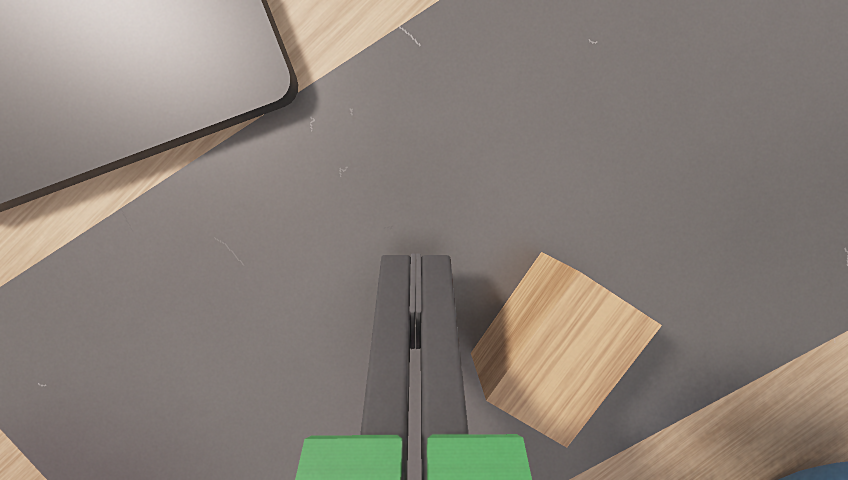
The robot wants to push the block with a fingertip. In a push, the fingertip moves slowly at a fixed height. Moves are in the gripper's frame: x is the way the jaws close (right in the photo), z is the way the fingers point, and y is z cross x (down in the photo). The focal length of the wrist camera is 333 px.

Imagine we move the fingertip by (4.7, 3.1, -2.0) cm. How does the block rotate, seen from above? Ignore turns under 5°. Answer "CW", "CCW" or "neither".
CCW
